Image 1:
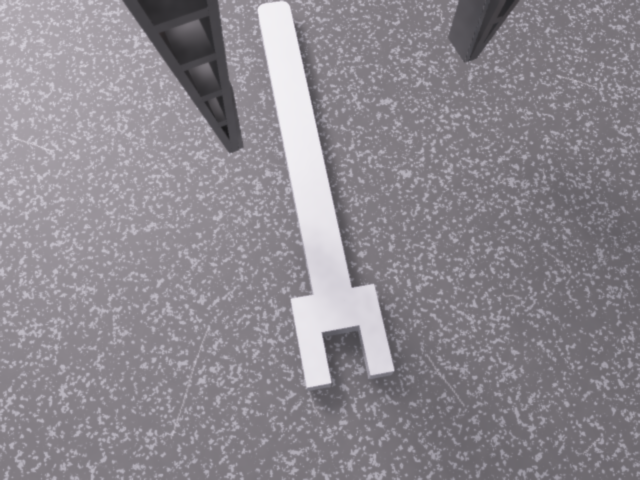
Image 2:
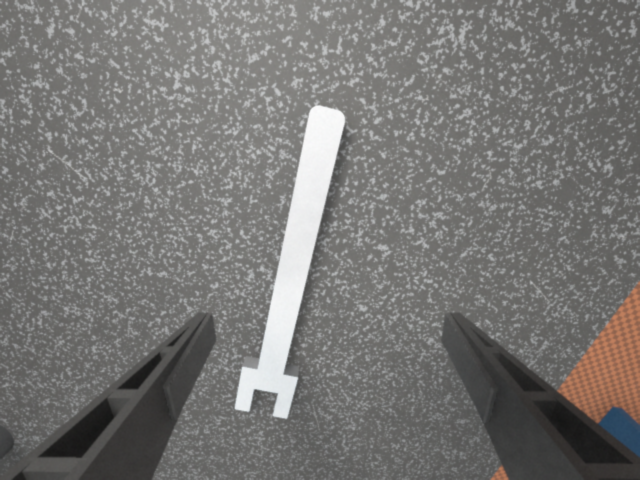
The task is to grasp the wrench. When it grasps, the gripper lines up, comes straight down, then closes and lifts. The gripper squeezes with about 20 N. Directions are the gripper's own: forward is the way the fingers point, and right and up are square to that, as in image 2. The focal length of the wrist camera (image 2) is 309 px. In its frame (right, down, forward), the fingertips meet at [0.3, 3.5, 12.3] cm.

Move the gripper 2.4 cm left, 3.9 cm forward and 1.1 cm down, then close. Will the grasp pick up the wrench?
Yes.
